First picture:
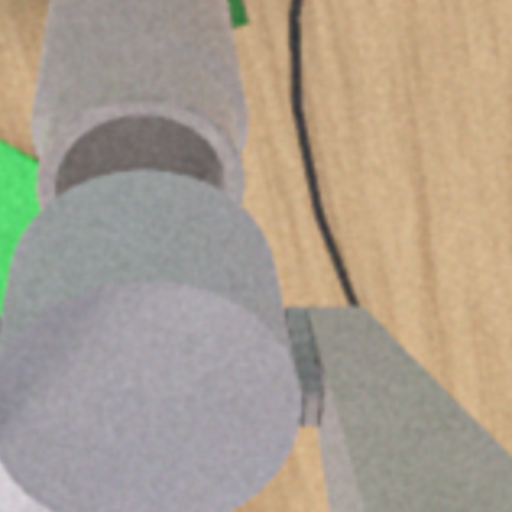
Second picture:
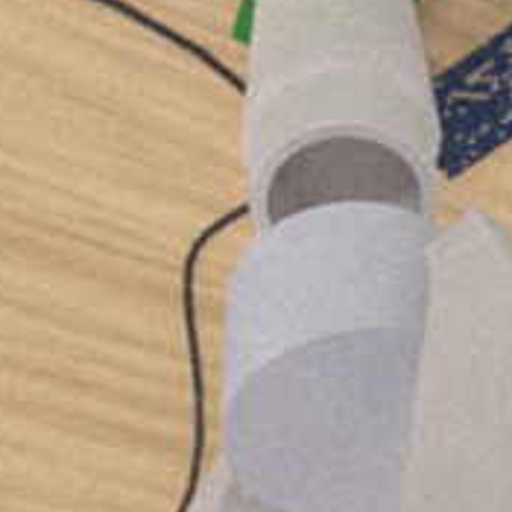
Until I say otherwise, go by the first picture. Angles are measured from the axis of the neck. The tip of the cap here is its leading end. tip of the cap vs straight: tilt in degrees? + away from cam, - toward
+3°

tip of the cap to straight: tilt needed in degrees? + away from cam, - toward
-3°
